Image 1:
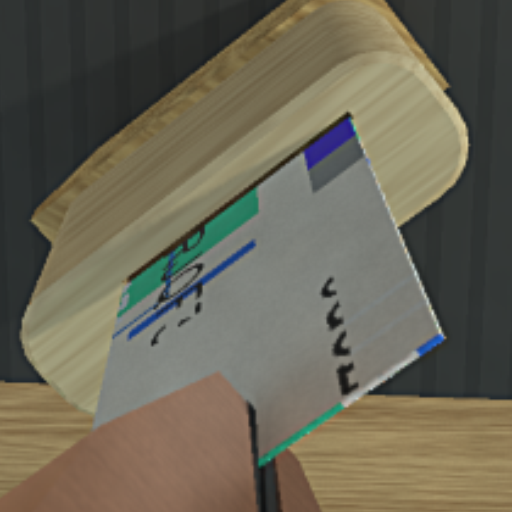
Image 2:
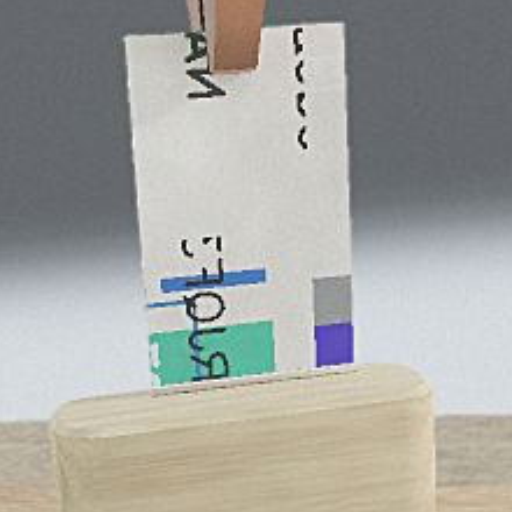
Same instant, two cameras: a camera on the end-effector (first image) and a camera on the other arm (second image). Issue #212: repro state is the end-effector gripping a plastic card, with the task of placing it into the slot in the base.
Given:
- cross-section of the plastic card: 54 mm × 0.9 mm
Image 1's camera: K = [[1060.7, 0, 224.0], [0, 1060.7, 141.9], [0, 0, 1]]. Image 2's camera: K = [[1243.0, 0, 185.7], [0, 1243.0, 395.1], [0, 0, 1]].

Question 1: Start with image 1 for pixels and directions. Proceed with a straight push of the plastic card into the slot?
Yes. It's lined up and straight, so guide it straight in.
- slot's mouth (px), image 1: (235, 201)
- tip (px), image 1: (234, 205)
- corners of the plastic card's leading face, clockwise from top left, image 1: (128, 282), (343, 121), (345, 125), (131, 286)
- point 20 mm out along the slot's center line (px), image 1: (235, 241)
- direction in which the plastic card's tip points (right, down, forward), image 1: [0.00, -0.29, 0.96]
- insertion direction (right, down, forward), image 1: [0.00, -0.29, 0.96]
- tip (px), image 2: (254, 374)
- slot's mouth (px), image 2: (254, 383)
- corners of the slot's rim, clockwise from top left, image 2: (153, 395), (352, 370), (354, 372), (154, 396)
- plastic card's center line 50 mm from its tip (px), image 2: (243, 180)
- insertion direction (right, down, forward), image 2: [0.07, 0.96, 0.27]
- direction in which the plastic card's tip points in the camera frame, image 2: [0.07, 0.96, 0.27]
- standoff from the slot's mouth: 2.4 mm
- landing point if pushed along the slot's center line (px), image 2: (254, 383)
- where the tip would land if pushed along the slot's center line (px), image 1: (234, 201)

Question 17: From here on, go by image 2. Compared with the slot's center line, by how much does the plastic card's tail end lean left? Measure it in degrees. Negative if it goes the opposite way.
0
